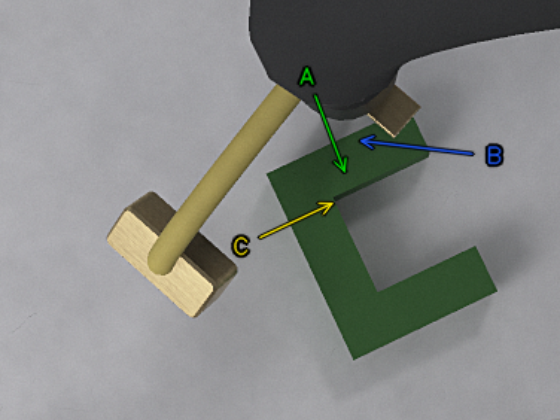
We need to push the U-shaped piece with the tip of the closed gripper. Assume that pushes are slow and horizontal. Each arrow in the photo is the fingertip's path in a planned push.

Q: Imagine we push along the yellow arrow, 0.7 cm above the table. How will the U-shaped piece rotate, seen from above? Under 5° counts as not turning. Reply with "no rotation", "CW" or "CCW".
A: CW
